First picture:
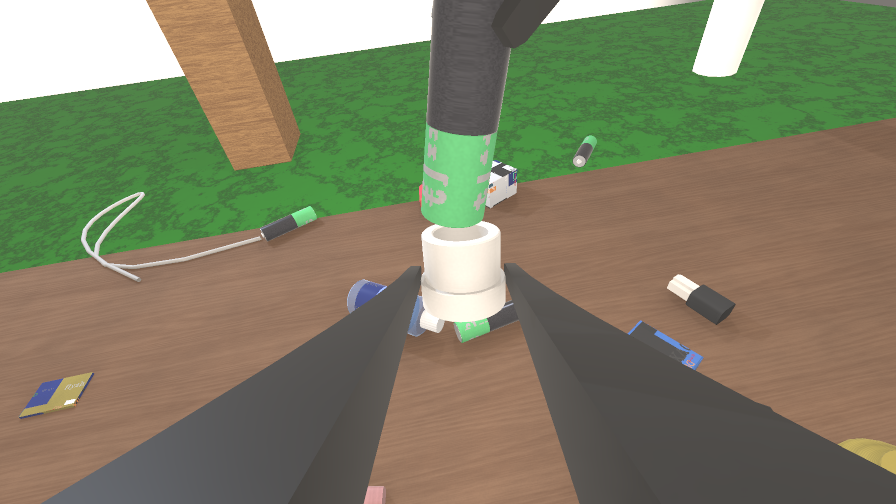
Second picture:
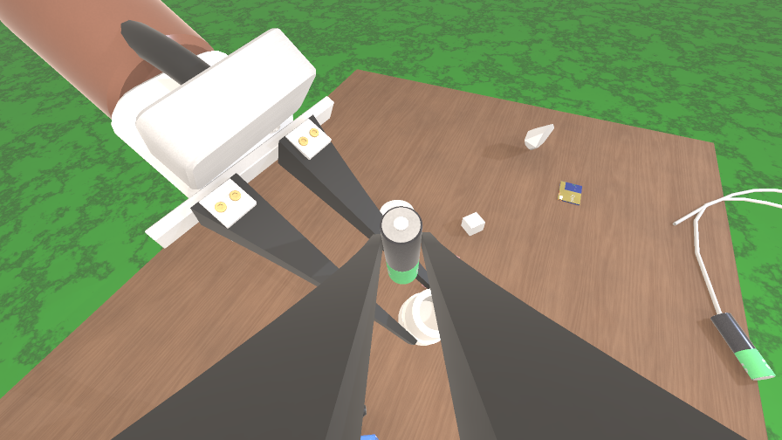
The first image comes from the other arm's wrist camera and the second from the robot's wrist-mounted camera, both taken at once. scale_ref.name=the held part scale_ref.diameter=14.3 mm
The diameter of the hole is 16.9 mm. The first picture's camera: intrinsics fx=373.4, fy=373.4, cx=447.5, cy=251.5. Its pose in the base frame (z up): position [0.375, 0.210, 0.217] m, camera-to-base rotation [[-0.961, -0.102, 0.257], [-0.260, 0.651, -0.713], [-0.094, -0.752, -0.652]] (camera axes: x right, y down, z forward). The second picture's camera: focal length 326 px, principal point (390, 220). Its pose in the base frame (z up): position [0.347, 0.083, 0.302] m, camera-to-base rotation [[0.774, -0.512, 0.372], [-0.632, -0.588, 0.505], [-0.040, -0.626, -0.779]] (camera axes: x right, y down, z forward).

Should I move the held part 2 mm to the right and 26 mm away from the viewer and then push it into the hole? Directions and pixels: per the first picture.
Not yet. Tilt the held part's tail end 9° to the left and 12° away from the viewer, pivoting on its tip. Then make that move, and push it straight in.
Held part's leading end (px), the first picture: (452, 213)
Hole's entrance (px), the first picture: (460, 231)
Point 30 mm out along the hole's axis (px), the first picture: (455, 127)
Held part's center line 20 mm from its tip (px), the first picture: (462, 124)
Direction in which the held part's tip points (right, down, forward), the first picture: [-0.09, 0.83, 0.55]
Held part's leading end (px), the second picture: (402, 269)
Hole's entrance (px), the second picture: (435, 312)
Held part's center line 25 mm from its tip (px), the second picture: (402, 250)
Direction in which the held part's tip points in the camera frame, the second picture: [0.05, 0.44, 0.90]
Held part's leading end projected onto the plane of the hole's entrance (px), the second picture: (396, 277)
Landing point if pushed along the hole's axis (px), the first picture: (455, 265)
